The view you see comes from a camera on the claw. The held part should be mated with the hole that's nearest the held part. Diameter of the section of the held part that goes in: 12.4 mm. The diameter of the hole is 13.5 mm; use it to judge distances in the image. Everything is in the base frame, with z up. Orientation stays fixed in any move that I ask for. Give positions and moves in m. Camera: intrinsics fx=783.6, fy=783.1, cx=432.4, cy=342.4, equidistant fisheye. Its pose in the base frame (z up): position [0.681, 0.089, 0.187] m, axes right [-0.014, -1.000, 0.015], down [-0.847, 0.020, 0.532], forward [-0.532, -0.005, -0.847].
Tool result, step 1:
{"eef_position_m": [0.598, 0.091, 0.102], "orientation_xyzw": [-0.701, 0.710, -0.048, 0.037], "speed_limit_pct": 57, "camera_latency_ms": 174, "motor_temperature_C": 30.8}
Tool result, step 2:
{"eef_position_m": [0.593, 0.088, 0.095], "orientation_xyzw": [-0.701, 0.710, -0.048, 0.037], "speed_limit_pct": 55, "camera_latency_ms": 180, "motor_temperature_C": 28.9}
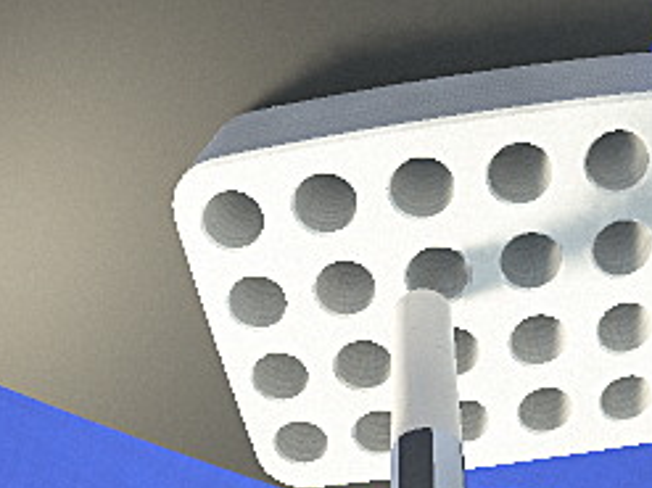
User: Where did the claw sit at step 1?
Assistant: [0.598, 0.091, 0.102]
